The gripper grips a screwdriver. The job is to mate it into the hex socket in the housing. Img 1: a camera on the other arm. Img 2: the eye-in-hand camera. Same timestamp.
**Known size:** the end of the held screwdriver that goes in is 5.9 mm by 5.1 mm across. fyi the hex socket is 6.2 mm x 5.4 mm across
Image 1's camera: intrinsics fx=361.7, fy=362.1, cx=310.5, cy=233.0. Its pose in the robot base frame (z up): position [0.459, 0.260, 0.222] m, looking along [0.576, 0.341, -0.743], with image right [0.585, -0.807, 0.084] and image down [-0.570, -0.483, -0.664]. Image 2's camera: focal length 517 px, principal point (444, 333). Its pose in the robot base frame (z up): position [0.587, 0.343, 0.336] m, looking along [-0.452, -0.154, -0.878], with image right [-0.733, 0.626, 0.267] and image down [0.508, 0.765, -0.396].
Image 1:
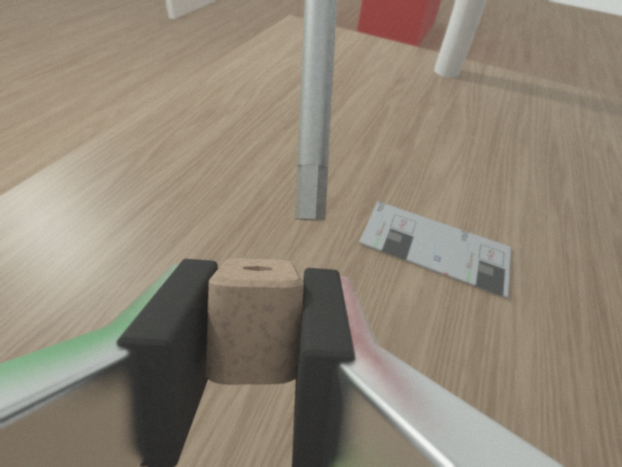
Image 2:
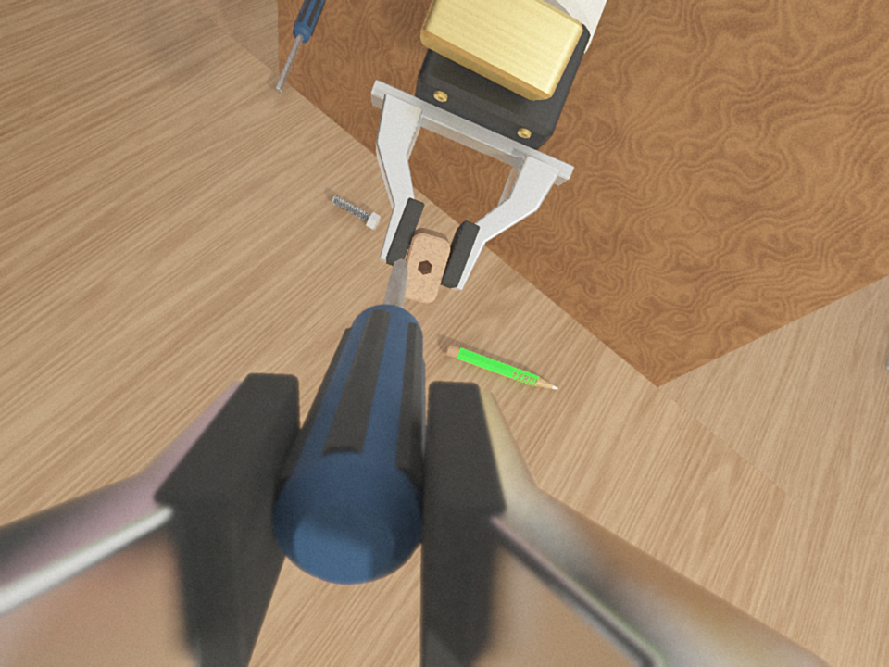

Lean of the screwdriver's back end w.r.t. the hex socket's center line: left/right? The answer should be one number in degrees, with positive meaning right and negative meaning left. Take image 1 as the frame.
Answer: 0.0
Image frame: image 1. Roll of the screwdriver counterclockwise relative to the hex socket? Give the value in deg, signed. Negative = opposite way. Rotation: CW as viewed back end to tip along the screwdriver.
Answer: +12.7
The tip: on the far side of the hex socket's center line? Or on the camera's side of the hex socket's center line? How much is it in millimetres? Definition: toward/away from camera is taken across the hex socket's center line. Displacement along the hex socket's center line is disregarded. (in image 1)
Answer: Far side, 1 mm
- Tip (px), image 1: (309, 220)
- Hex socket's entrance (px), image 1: (257, 268)
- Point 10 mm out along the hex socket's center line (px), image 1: (260, 214)
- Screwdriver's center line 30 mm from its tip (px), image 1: (318, 56)
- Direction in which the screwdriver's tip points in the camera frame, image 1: [-0.05, 1.00, 0.05]
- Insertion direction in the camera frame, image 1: [-0.05, 1.00, 0.05]
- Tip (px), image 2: (401, 266)
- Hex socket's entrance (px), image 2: (425, 267)
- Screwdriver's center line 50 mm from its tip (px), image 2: (393, 303)
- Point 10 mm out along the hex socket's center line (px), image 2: (425, 273)
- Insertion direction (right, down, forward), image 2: [-0.04, -0.33, 0.94]
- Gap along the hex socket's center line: 9 mm
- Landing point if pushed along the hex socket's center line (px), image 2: (402, 261)
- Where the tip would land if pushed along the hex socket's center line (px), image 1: (307, 269)
